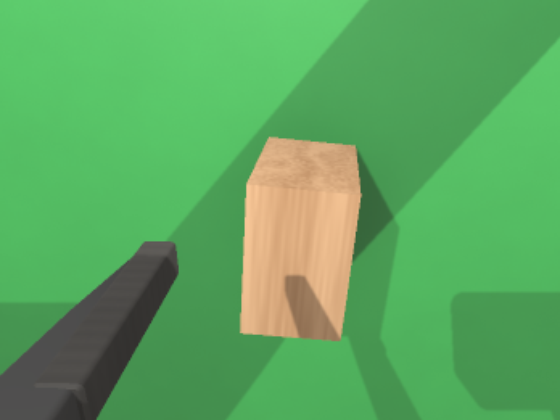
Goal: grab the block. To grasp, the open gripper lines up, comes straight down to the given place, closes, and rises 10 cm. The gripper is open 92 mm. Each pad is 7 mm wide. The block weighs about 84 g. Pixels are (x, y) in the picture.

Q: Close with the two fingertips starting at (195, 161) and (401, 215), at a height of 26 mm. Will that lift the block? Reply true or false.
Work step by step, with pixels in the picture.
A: Way in: clear.
The fingers overlap it by 20 mm from their tips.
Width at the pads: 44 mm
Once gripped, the pads press on it about 10° from head-on.
Weight: about 84 g
Center of mass: (302, 232), 24 mm horizontally from the middle of where it's gripped
The pads can hold that.
Answer: true
